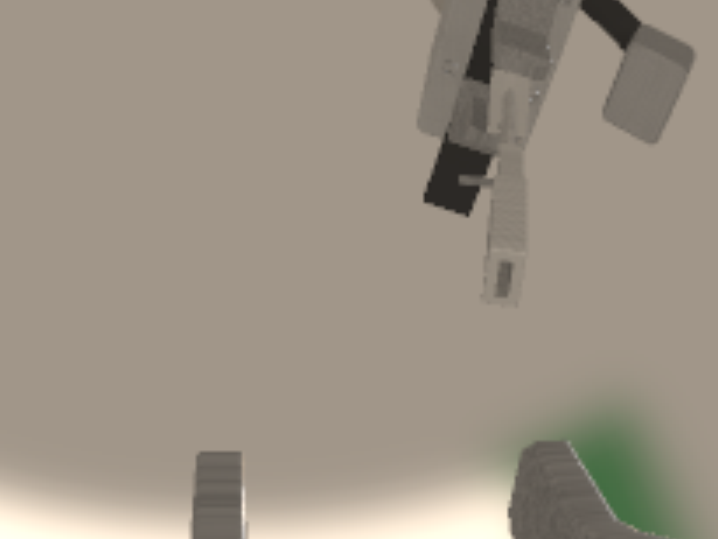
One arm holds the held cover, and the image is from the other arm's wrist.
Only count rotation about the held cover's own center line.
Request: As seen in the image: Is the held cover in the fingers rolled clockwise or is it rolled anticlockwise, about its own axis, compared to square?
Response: Anticlockwise

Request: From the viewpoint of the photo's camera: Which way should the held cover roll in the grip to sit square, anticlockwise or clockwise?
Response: Clockwise

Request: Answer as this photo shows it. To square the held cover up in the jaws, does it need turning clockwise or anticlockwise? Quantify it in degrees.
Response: Clockwise, 14°
